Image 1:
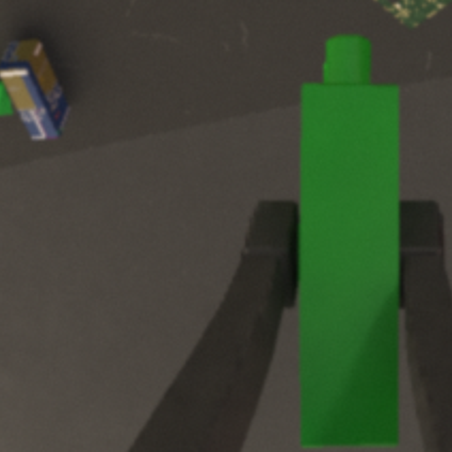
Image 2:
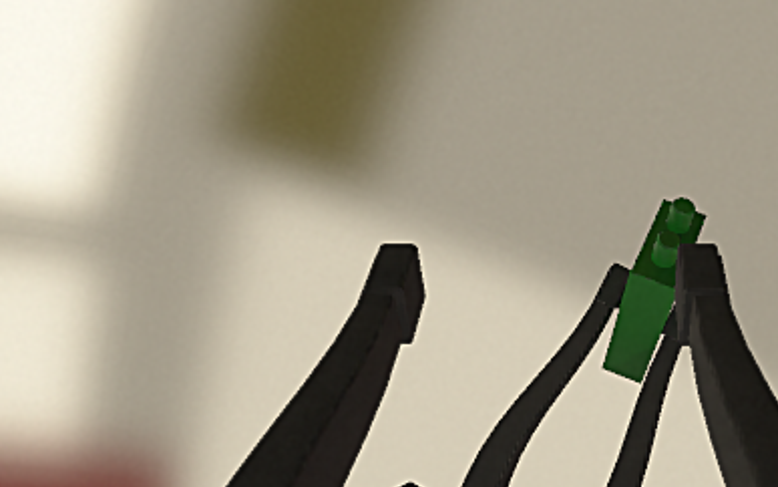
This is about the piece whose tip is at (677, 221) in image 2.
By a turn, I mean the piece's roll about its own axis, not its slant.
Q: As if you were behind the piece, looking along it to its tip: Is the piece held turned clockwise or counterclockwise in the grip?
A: Clockwise
